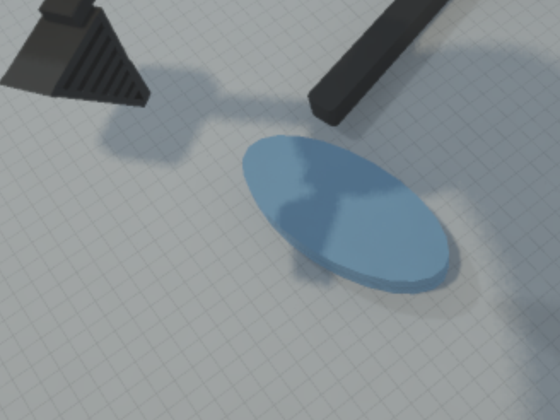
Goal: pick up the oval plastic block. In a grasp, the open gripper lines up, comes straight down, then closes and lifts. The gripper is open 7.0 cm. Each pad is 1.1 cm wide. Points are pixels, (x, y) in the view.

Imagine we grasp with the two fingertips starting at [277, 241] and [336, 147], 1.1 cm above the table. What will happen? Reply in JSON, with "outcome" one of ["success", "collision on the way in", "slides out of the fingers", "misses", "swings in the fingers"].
{"outcome": "success"}
